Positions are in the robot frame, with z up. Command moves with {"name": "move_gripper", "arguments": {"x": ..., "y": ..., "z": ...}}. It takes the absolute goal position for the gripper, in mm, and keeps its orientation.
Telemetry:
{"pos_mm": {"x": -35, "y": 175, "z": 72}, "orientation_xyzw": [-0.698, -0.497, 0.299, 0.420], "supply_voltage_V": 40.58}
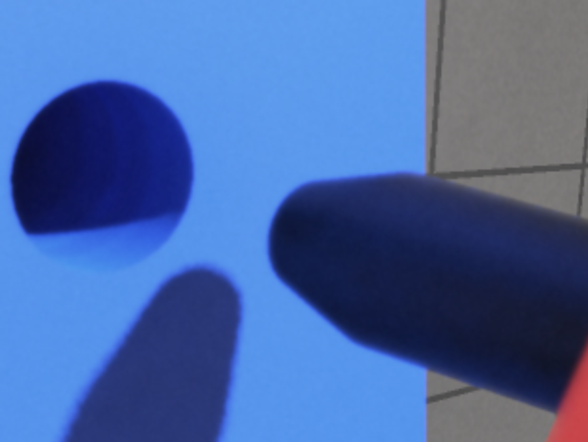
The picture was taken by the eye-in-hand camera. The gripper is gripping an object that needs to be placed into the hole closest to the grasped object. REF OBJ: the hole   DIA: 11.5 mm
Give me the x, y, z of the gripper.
{"x": -35, "y": 175, "z": 72}
